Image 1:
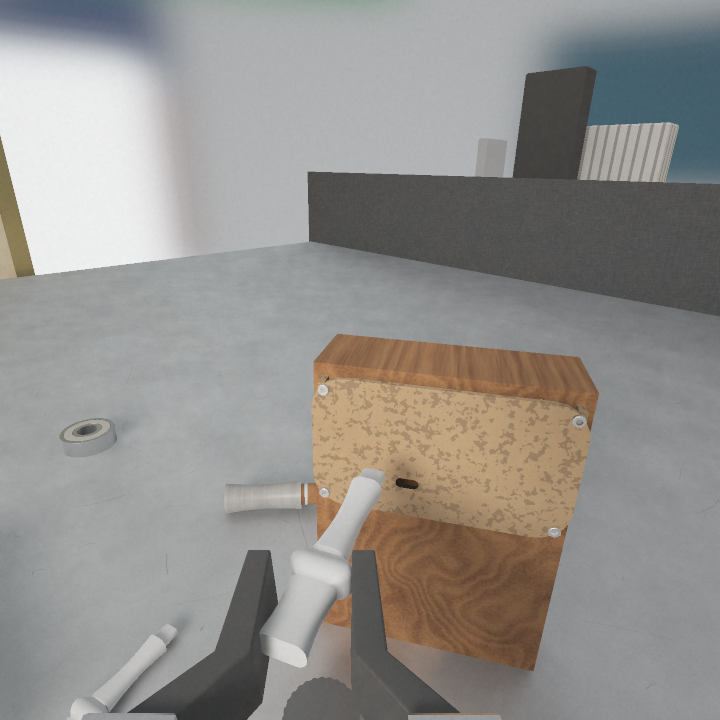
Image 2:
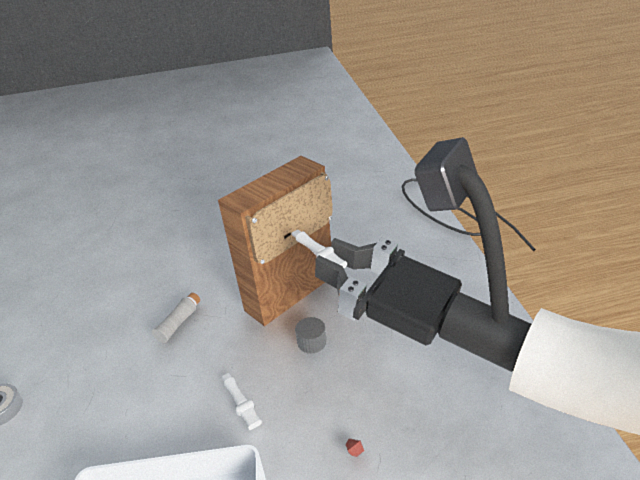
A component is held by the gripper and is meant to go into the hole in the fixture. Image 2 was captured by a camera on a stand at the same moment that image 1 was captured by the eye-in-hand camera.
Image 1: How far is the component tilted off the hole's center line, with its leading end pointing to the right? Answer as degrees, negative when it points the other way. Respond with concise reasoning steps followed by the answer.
Leading end at (374, 473)
50 mm back along its center line: (316, 581)
If it were straight, that would be at (336, 586)
The difference has a component of 20.2 px to the left
At about 3.77 px/mm, that's 20.2 / 3.77 = 5.4 mm
Its back end leans asin(5.4 / 50) = 6° that way, so its leading end points to the right
=> 6
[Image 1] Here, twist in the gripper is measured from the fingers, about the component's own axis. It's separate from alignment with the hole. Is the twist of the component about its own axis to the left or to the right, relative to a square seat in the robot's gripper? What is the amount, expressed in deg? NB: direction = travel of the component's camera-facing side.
1 degree right
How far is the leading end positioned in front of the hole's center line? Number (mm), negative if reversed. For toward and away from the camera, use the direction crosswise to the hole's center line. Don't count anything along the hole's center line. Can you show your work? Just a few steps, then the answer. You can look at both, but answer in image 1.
Image 1: leading end at (374, 473), hole at (406, 483)
Image 2: leading end at (295, 232), hole at (287, 235)
Let g be the gap along the axis, d the offset away from image 1's camera, and s the offset to the right in image 1
s ≈ -13.2 mm
In image 1 it looks -0.6 mm out along the axis: 0.61 g + 0.79 d + 0.04 s = -0.6
In image 2 it looks -6.4 mm across the axis (down is positive): 0.75 d - 0.66 s = -6.4
Solving: g = 26.0 mm, d = -20.1 mm
=> 20.1
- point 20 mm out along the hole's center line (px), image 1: (399, 515)
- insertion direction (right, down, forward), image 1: [0.23, -0.36, 0.90]
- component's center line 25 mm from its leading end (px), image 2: (310, 244)
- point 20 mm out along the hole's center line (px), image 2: (300, 243)
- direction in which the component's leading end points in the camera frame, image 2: [-0.63, -0.46, 0.63]
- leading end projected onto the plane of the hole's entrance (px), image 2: (277, 222)
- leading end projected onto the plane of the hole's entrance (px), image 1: (387, 435)
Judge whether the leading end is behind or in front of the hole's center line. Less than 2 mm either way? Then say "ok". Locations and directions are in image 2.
in front
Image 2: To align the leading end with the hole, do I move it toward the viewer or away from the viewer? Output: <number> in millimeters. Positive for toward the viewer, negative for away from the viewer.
-23.2
